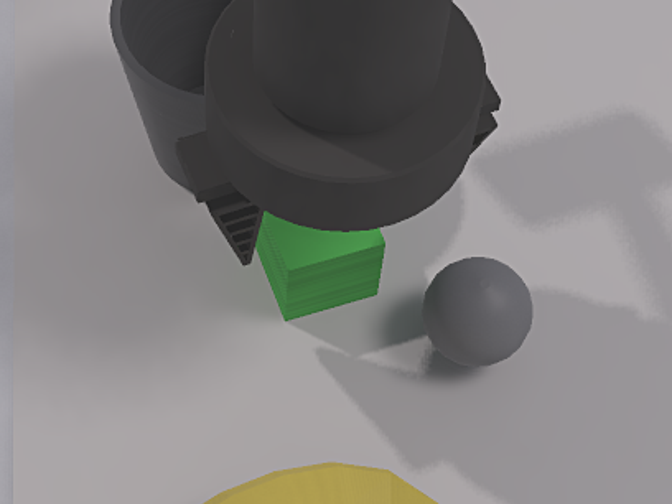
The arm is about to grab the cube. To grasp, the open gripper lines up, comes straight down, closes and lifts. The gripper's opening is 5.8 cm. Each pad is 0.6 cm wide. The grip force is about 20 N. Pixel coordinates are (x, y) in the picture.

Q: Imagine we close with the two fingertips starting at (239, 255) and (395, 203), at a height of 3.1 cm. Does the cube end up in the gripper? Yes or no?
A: Yes
